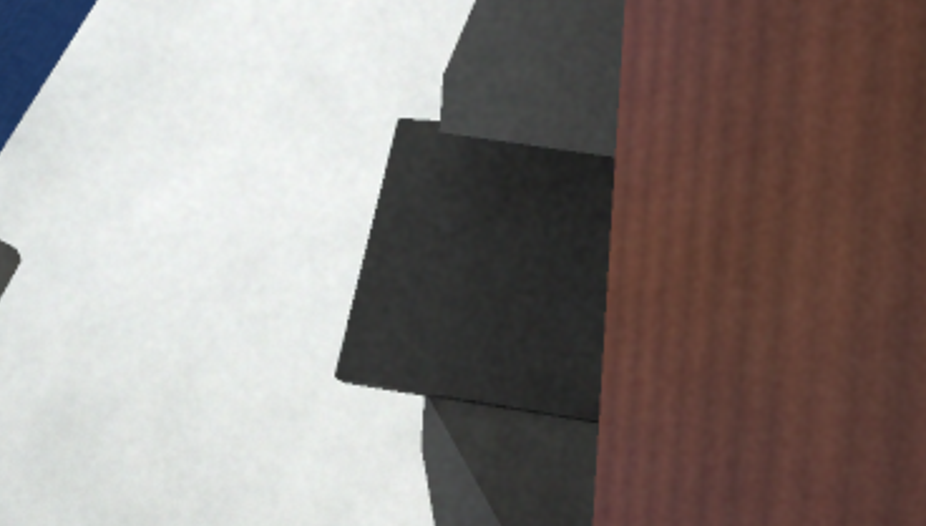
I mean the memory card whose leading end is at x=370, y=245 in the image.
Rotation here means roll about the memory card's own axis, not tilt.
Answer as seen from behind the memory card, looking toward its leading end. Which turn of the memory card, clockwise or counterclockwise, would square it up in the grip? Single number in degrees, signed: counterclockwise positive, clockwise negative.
23.8
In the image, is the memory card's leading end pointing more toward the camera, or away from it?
Away
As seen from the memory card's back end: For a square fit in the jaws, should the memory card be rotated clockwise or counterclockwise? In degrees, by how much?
23.8° counterclockwise
